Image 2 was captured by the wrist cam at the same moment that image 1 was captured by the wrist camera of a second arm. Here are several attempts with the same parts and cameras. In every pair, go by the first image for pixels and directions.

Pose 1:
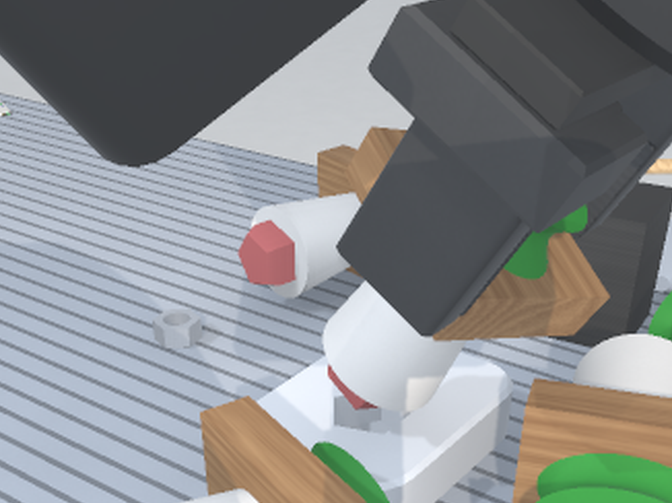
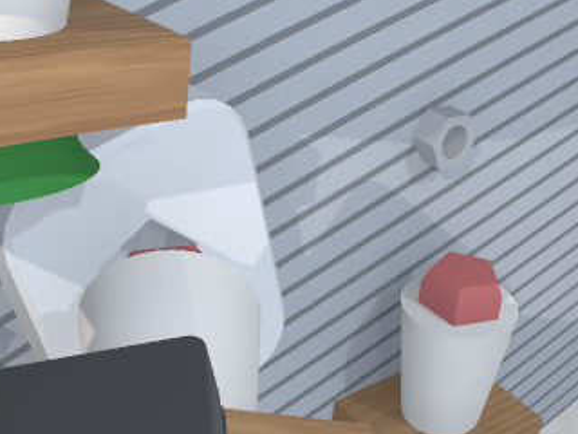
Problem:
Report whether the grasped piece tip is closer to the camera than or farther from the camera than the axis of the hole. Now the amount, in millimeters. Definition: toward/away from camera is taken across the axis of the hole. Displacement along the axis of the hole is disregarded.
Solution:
closer, 4.6 mm
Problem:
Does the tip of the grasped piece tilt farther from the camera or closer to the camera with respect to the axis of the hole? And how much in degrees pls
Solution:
farther, 16°
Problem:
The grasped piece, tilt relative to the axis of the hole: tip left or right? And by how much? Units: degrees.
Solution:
left, 26°
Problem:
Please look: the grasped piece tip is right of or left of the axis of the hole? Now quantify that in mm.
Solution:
left, 2.0 mm

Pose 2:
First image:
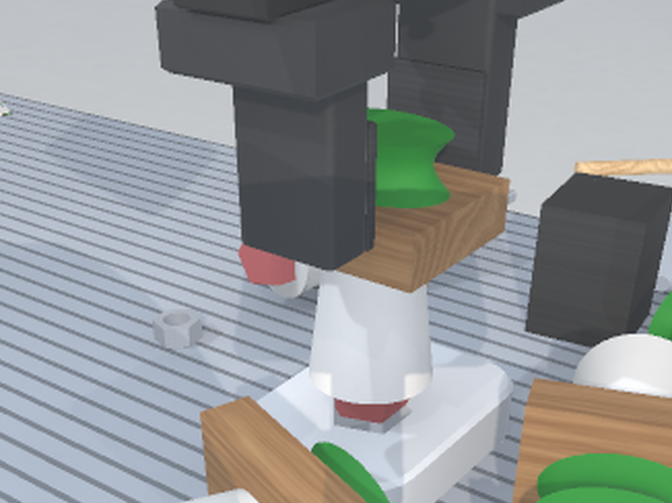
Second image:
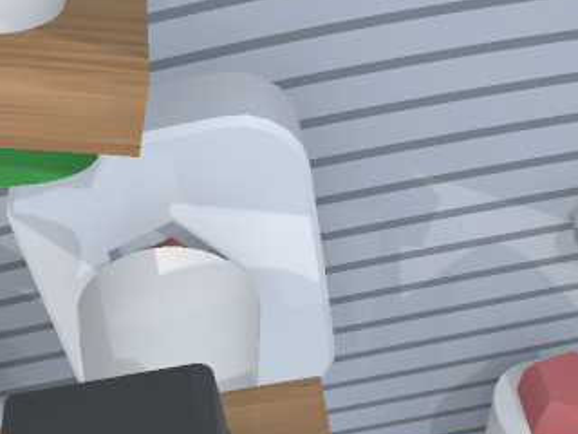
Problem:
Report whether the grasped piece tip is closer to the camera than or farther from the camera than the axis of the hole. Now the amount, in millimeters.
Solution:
0.0 mm
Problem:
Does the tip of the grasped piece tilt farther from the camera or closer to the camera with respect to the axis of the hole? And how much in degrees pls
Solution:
0°
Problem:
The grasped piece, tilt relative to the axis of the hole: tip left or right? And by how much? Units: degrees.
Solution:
0°
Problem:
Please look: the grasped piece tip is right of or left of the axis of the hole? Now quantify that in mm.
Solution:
0.0 mm

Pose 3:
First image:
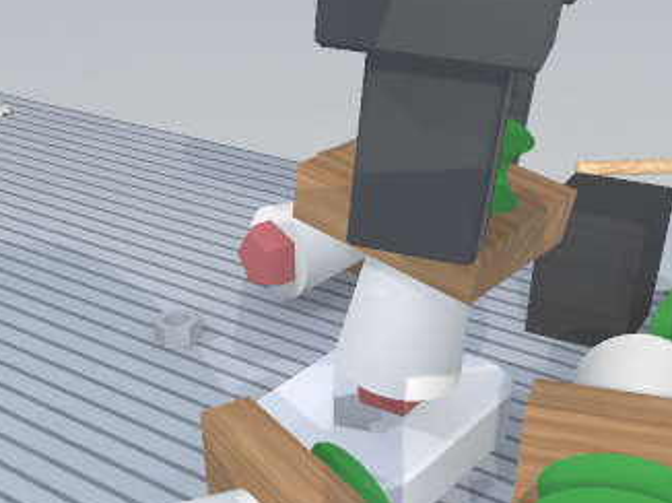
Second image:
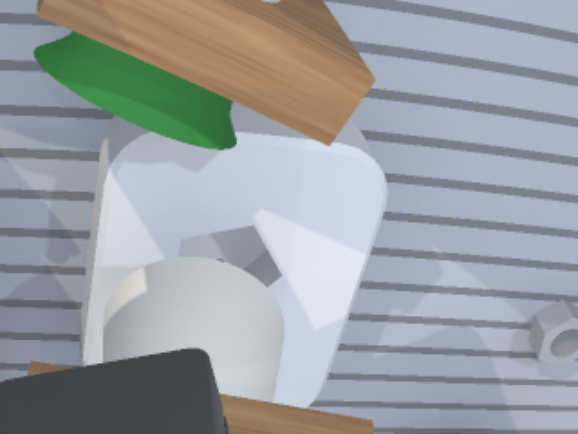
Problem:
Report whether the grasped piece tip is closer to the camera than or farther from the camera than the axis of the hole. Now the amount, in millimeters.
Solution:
closer, 2.9 mm
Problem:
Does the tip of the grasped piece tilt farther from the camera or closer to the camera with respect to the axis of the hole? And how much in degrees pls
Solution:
farther, 5°
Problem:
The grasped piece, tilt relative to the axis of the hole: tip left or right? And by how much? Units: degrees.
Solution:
left, 8°
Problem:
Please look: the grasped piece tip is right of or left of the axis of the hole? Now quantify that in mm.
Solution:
right, 4.9 mm

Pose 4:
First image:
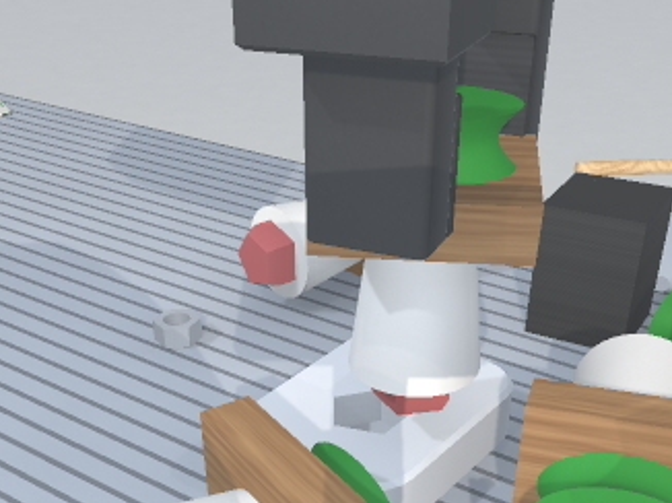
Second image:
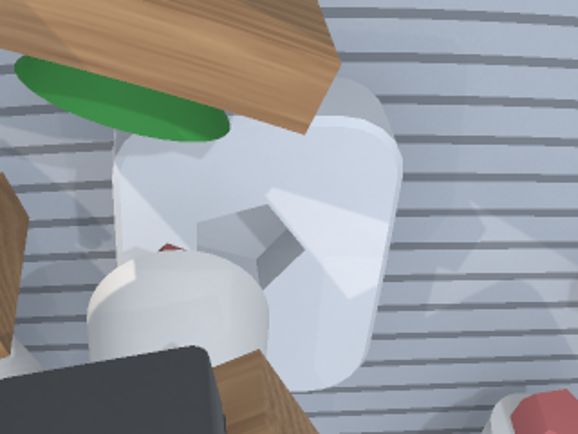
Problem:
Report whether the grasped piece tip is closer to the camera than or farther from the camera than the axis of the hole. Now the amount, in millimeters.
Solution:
closer, 7.2 mm
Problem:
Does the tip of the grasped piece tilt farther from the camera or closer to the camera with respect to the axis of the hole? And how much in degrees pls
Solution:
farther, 2°
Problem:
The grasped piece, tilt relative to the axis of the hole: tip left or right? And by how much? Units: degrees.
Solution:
left, 1°
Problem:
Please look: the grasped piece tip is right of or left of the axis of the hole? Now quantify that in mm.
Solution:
right, 9.8 mm

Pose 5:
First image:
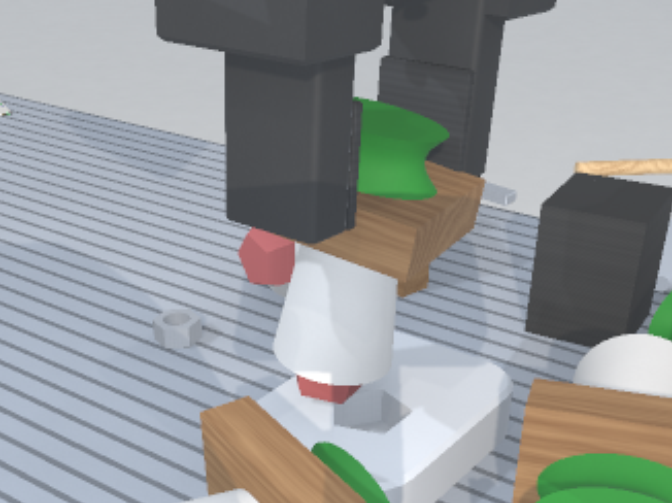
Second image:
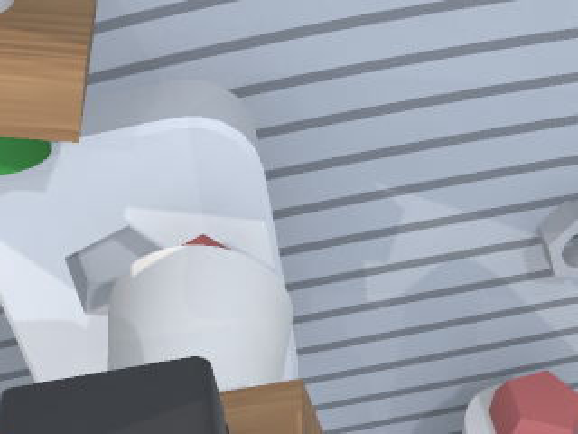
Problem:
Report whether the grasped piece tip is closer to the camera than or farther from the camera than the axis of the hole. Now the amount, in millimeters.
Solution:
farther, 8.7 mm
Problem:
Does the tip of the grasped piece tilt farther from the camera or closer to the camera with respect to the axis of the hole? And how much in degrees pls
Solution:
farther, 1°
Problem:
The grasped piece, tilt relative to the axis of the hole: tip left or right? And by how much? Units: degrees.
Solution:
left, 8°
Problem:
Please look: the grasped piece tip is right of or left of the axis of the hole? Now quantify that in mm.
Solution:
left, 10.5 mm
